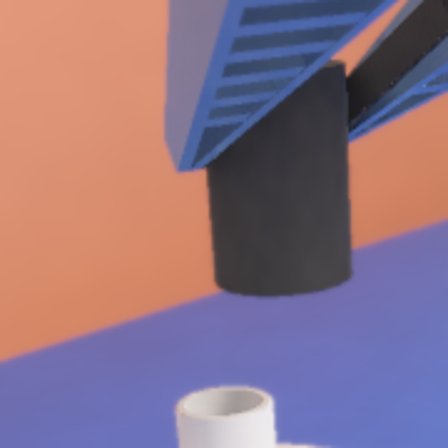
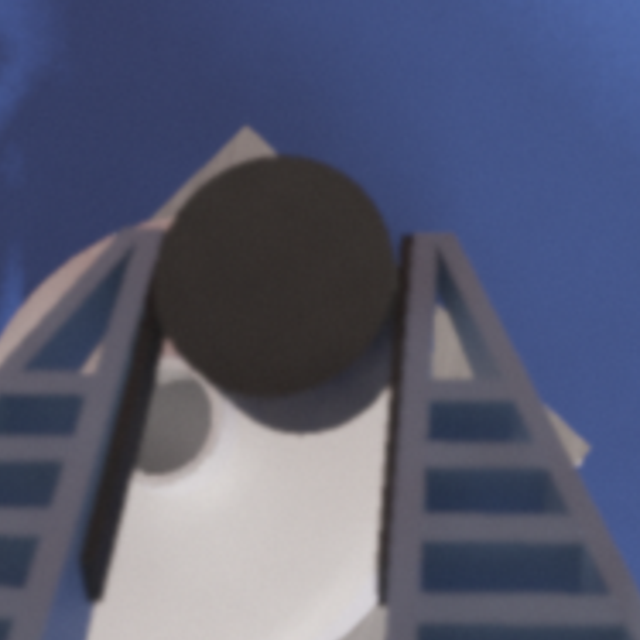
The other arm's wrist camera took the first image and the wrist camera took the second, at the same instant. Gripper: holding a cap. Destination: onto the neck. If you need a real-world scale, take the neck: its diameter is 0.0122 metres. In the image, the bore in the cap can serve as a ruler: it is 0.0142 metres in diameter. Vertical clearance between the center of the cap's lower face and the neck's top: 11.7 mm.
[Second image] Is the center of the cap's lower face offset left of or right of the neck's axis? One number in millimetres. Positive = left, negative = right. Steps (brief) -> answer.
Leading end at (307, 330), neck at (161, 420)
Gap along the axis ≈ 11.7 mm
Pushed straight on, it lands at (319, 351)
Its miss has a component of 152.6 px right
Scale that way ≈ 10.19 px/mm
Offset = 152.6 / 10.19 = 15.0 mm
So: -15.0
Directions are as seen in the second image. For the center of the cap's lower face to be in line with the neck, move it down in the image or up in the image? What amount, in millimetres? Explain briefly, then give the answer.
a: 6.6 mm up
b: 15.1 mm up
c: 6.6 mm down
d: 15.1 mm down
Leading end at (307, 330), neck at (161, 420)
Gap along the axis ≈ 11.7 mm
Pushed straight on, it lands at (319, 351)
Its miss has a component of 70.4 px up in the image
Scale that way ≈ 10.72 px/mm
Offset = 70.4 / 10.72 = 6.6 mm
So: c
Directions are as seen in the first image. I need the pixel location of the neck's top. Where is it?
(223, 402)
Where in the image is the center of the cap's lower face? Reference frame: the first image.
(283, 279)
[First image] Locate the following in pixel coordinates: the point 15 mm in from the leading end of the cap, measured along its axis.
(277, 164)
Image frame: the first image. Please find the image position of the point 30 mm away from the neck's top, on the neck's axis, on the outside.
(202, 159)
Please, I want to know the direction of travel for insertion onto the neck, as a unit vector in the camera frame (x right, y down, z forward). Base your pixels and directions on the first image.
[0.09, 0.92, 0.37]
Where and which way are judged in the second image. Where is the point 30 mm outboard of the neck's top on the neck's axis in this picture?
(90, 375)
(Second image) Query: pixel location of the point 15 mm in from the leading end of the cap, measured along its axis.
(291, 300)
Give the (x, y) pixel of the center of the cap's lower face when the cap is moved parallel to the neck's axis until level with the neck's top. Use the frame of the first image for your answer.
(289, 363)
